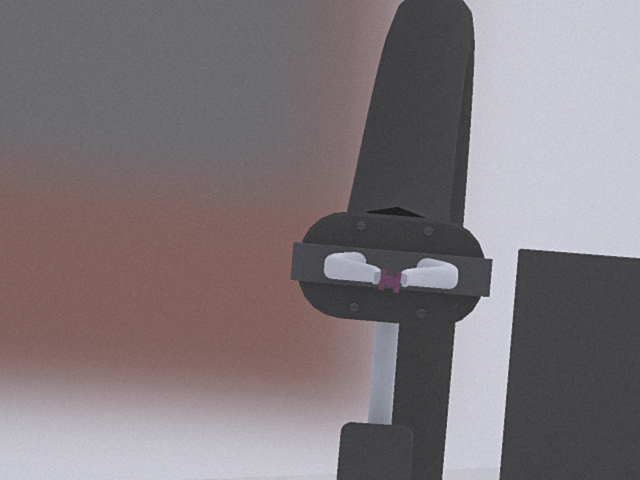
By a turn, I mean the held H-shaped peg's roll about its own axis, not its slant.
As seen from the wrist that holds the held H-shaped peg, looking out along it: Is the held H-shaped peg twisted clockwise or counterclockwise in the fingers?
Counterclockwise
